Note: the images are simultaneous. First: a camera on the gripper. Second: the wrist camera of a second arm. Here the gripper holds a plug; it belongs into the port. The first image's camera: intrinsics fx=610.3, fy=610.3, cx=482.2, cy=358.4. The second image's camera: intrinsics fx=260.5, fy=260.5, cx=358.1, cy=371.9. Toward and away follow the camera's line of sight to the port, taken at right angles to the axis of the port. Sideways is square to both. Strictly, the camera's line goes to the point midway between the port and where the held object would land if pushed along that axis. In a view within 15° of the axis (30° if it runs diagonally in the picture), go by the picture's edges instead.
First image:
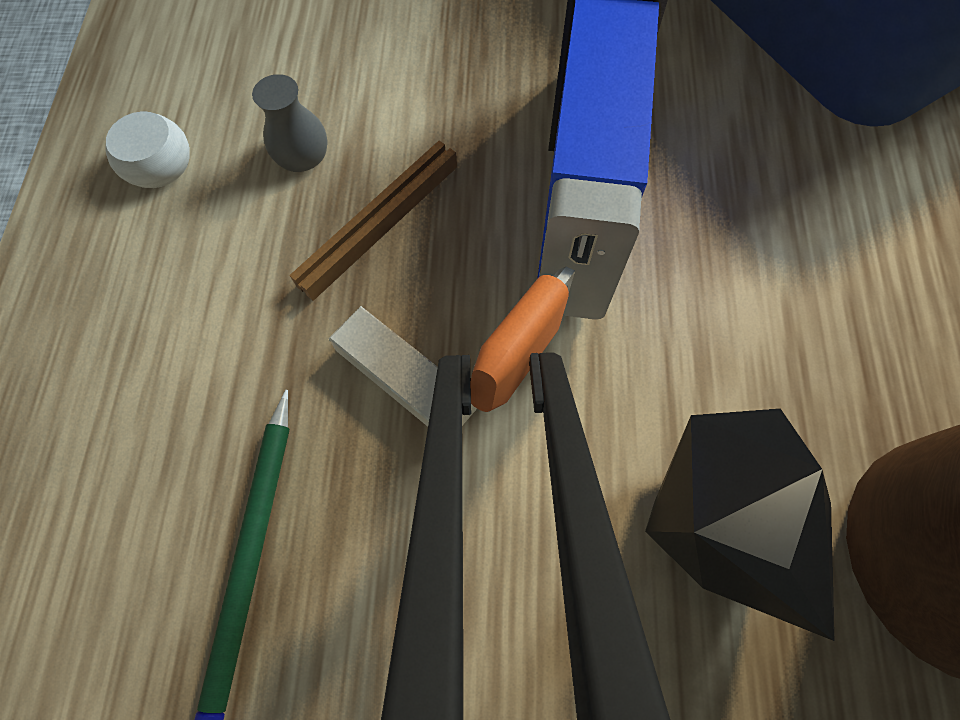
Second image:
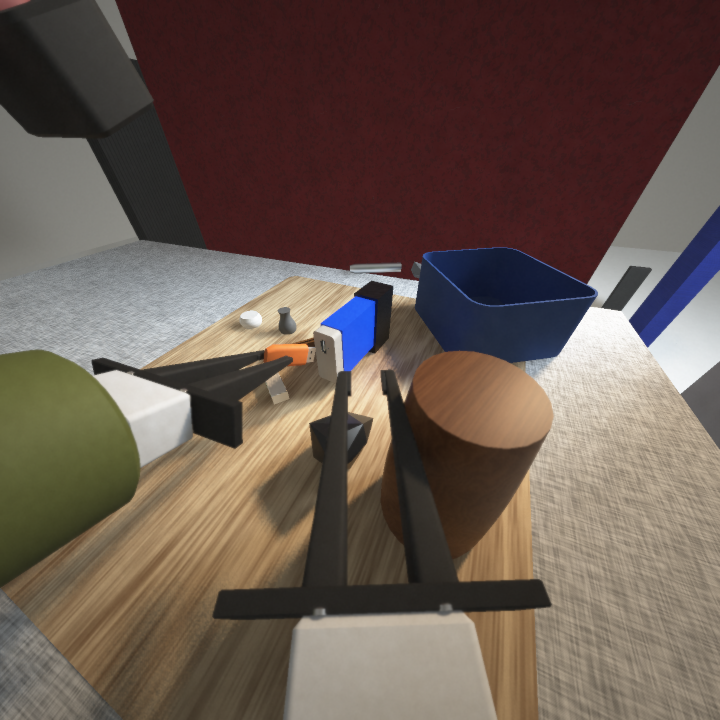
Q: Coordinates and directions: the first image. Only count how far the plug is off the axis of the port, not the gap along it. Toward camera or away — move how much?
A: 3.2 mm toward the camera.

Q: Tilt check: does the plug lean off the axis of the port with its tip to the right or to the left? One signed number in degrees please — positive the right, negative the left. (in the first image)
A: 19

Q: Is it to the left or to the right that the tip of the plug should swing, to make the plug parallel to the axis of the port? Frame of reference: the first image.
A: left

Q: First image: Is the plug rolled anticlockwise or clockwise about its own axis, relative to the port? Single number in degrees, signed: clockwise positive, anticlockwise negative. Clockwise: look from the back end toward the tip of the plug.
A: 0

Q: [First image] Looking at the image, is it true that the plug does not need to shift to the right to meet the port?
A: No

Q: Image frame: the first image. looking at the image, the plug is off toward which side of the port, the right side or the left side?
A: the left side

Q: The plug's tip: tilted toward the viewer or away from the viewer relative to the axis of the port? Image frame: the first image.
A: away
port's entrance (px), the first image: (581, 249)
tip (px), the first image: (562, 286)
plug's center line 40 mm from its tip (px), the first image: (492, 377)
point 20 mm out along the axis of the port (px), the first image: (574, 314)
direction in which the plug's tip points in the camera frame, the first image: [0.49, -0.60, 0.63]
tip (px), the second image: (313, 354)
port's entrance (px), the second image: (323, 346)
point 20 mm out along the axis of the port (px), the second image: (309, 358)
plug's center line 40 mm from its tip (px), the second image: (271, 356)
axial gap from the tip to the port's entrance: 10.3 mm
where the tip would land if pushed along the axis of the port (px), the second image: (320, 348)
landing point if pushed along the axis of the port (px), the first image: (566, 254)
